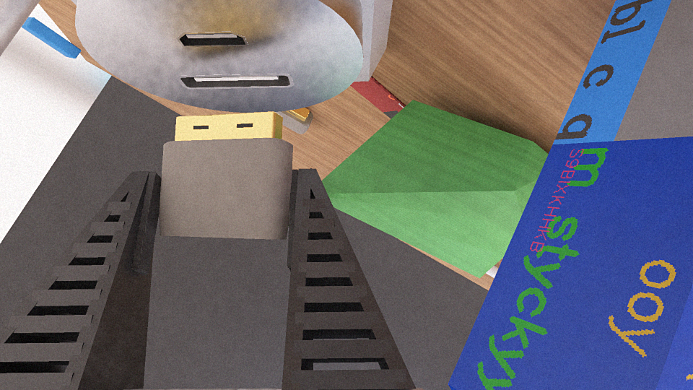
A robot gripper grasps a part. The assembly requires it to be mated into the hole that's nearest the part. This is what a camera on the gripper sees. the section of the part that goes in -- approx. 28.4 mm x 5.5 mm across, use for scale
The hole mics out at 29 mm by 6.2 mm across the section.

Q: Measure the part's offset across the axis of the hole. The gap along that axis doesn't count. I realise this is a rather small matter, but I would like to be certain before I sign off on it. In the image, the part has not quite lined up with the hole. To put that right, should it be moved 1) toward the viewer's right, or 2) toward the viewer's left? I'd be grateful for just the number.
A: 1
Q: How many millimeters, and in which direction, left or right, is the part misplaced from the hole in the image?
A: 1.5 mm, left
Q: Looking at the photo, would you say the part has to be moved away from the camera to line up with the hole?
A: Yes
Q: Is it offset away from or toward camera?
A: Toward
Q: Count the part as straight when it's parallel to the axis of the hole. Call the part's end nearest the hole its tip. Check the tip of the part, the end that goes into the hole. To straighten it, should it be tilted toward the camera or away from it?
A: Away from it
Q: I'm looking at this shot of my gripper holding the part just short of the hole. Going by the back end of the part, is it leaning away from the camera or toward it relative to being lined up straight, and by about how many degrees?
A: Away from the camera, 7°
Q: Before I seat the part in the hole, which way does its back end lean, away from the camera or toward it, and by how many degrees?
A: Away from the camera, by 7 degrees.
